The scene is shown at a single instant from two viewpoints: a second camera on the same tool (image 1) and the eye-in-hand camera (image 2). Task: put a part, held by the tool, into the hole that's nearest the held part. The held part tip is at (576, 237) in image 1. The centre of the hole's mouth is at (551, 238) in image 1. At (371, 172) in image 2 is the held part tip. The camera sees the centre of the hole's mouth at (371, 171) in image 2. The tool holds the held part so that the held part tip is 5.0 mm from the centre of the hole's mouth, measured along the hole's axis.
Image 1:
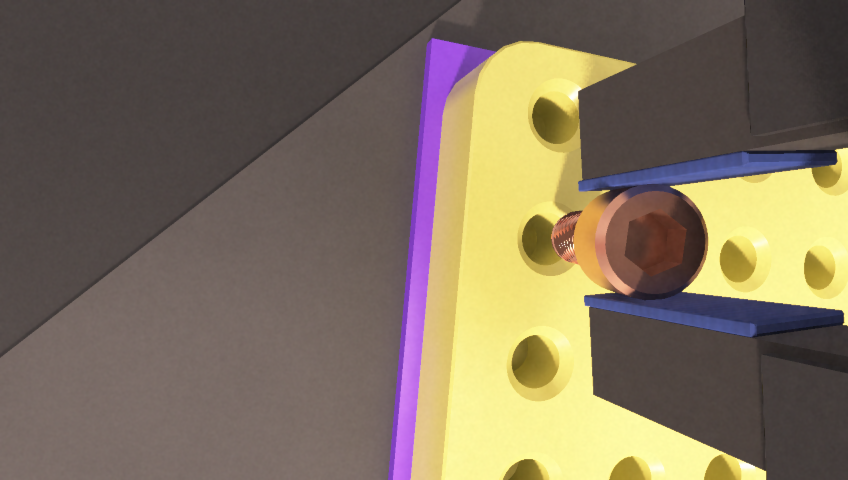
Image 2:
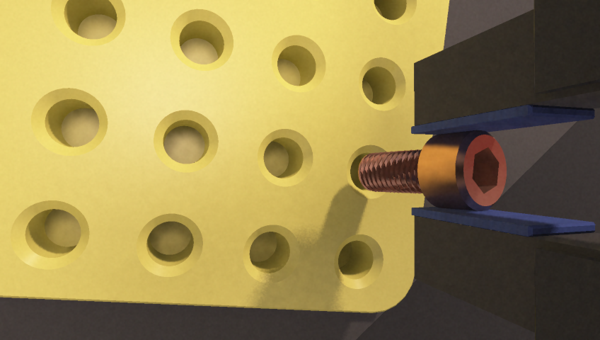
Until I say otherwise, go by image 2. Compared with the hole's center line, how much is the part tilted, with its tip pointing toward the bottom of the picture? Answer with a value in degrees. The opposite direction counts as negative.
1
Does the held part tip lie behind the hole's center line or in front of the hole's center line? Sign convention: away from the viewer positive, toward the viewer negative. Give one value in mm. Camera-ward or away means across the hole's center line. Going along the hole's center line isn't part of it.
-2.4
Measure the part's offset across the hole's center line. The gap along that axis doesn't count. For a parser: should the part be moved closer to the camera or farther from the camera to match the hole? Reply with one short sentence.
It should be moved farther from the camera.
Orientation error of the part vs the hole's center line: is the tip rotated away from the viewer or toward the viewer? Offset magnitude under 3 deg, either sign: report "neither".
toward
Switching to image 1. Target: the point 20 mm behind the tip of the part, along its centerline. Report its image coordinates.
(619, 240)
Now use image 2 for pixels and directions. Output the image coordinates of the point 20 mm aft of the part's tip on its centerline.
(435, 171)
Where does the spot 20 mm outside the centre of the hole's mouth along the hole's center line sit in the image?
(414, 172)
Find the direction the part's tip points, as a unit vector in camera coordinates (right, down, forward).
[-0.53, 0.02, 0.85]
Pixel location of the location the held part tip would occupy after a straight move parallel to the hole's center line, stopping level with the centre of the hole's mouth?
(363, 172)
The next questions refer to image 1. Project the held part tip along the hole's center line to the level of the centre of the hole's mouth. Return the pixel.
(562, 237)
